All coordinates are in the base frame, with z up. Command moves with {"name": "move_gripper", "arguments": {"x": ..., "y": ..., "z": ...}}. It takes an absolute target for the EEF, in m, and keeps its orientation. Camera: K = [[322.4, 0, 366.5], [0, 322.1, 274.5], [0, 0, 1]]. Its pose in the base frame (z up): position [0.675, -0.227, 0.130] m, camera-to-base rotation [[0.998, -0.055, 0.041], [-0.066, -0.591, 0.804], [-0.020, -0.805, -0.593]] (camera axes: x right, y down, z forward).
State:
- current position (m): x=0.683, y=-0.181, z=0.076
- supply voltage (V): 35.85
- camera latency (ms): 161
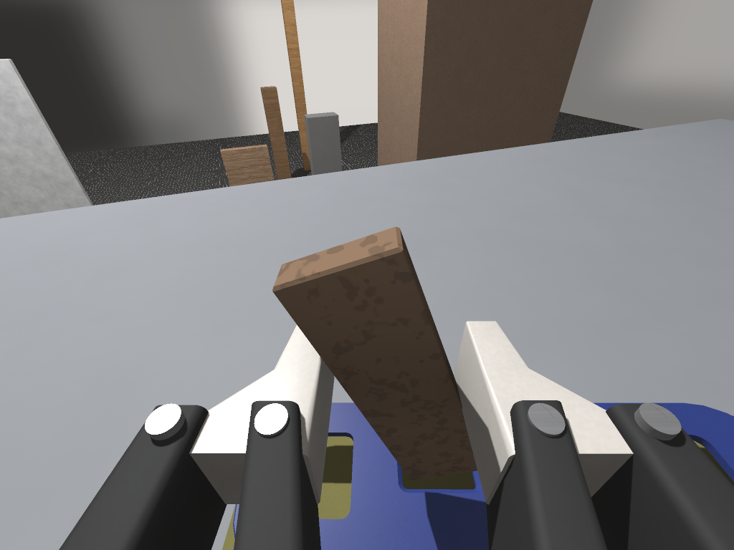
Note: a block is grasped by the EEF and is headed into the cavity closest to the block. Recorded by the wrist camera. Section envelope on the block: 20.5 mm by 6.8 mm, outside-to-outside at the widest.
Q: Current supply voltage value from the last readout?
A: 35.85 V

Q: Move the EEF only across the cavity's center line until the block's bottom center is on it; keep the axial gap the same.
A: {"name": "move_gripper", "arguments": {"x": 0.683, "y": -0.178, "z": 0.076}}
